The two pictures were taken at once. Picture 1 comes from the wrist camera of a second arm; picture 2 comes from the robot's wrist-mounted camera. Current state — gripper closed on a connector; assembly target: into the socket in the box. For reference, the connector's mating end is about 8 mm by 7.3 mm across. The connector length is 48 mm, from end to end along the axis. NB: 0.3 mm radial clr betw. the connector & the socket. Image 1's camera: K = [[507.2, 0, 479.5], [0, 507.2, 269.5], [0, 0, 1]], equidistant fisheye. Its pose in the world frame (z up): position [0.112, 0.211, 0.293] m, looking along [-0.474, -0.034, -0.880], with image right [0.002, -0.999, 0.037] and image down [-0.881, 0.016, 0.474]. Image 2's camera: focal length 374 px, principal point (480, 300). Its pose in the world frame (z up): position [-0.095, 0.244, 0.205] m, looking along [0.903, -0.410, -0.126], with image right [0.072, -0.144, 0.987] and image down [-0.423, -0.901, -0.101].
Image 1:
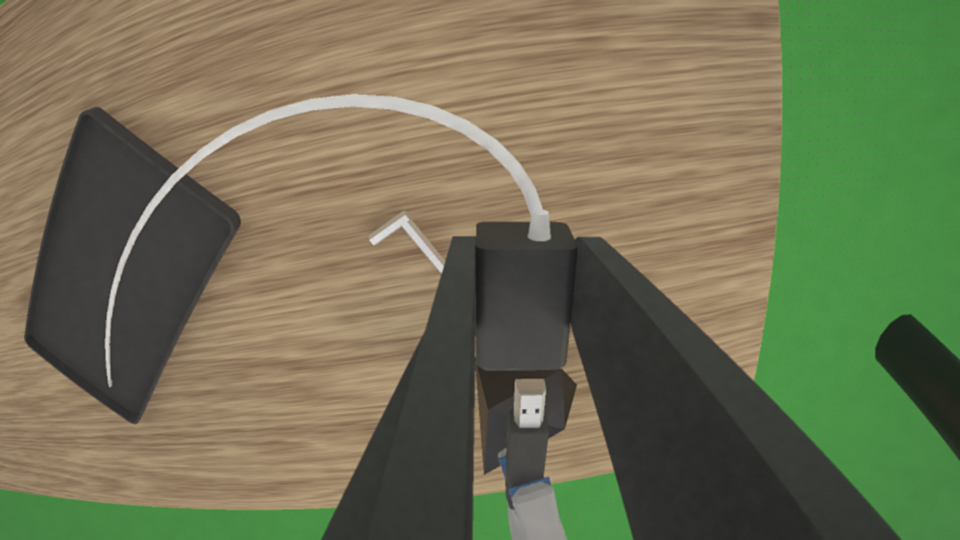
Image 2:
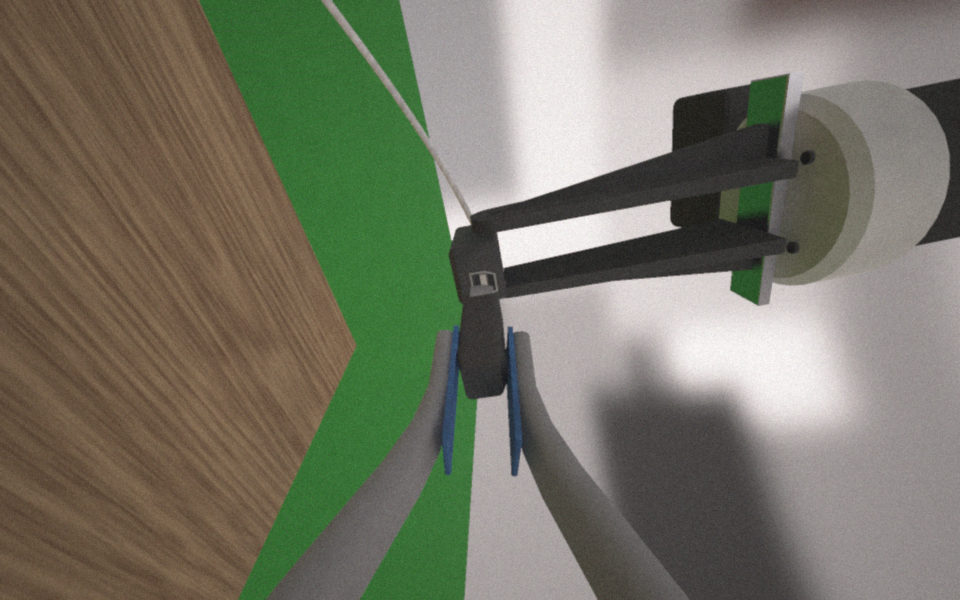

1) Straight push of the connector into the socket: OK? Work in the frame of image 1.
Yes. It's lined up and straight, so slide it straight in.
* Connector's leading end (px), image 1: (530, 386)
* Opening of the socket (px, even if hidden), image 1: (532, 357)
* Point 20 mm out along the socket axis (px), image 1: (528, 415)
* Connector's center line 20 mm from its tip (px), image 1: (526, 439)
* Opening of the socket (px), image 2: (484, 283)
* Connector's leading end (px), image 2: (483, 295)
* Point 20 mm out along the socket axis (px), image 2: (484, 307)
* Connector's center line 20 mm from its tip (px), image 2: (483, 322)
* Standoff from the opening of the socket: 9.7 mm
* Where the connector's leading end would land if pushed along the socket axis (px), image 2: (483, 284)
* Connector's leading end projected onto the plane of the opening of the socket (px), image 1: (532, 357)
